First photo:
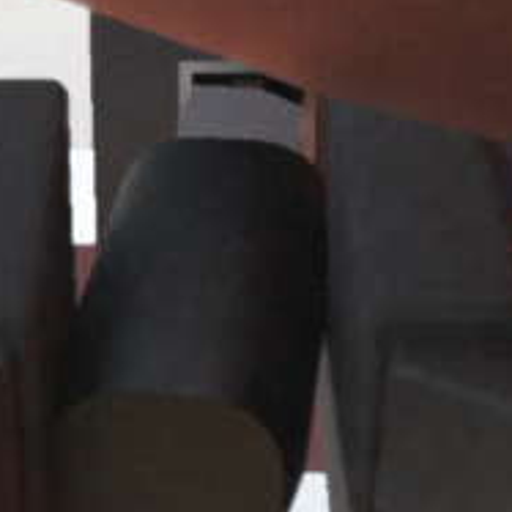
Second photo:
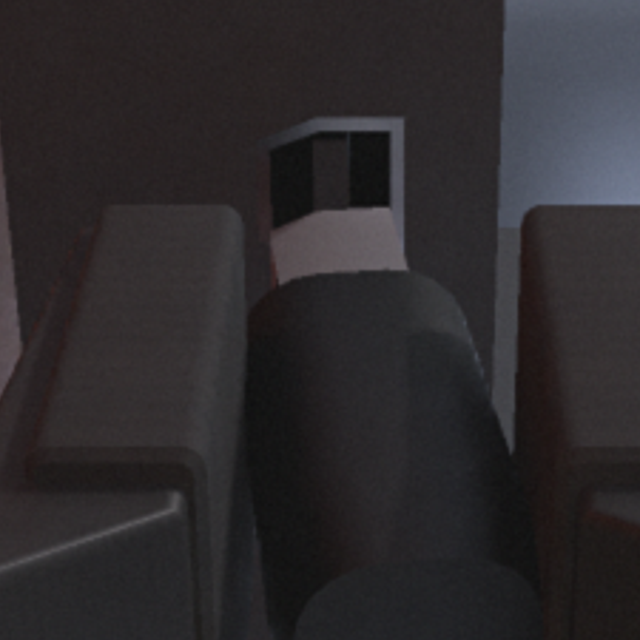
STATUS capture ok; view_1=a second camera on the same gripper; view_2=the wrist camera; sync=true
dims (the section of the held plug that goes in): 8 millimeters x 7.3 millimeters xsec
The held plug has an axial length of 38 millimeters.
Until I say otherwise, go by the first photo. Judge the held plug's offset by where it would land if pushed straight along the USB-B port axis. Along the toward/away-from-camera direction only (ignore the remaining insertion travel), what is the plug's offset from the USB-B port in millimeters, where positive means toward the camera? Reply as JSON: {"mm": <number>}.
{"mm": 2.1}

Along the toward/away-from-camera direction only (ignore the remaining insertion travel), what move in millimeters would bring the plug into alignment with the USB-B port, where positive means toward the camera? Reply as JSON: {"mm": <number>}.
{"mm": -2.1}

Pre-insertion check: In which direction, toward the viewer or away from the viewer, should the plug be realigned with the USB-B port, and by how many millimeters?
Away from the viewer, 2.1 mm

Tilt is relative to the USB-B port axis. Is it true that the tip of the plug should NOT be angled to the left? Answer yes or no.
no

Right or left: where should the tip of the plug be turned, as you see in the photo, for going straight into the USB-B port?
left

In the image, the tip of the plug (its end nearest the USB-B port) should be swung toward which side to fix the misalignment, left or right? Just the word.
left
